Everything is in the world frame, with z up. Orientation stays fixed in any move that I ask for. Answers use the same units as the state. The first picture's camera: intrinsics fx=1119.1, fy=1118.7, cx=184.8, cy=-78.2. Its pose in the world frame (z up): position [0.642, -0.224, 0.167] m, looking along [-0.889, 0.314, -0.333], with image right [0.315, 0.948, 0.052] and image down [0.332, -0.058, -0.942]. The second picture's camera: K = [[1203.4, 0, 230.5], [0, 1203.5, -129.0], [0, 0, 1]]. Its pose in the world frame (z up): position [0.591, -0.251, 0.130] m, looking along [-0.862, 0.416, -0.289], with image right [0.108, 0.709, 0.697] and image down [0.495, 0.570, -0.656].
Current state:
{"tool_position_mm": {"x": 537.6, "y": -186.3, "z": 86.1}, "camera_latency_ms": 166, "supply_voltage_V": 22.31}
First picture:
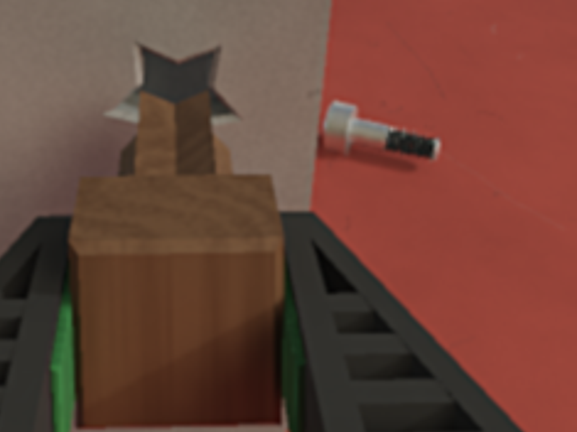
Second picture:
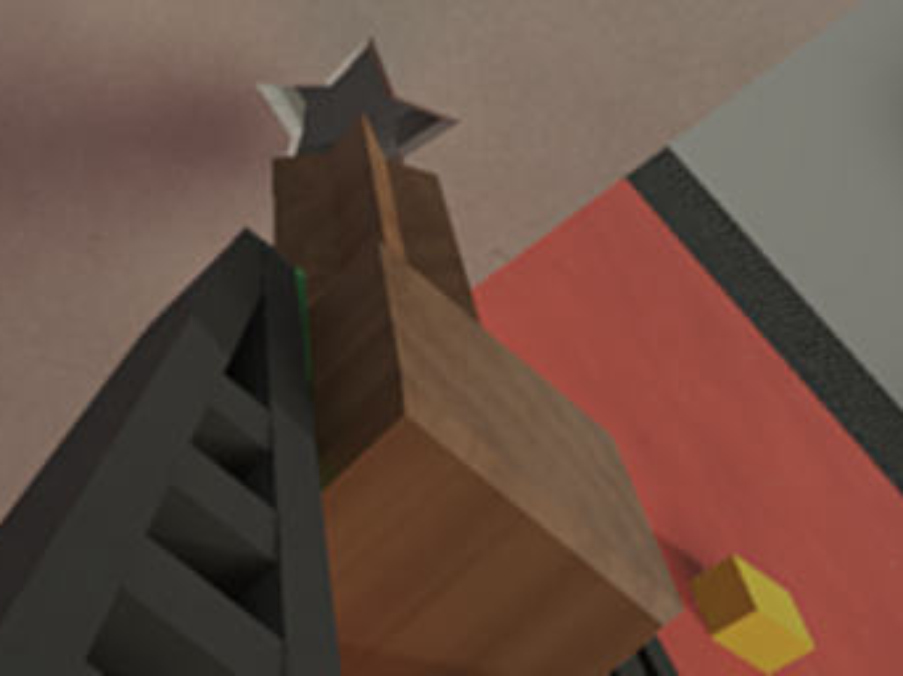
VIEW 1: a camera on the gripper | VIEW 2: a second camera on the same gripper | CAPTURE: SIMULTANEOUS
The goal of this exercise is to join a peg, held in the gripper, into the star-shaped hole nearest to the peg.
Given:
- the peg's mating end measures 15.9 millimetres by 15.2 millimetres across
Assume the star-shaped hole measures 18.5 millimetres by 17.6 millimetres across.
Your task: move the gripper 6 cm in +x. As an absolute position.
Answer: {"x": 597.6, "y": -186.3, "z": 86.1}
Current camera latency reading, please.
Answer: 166 ms
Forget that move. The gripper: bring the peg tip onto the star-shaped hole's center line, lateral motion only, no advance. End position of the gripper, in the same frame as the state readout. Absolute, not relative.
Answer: {"x": 537.6, "y": -186.3, "z": 85.8}
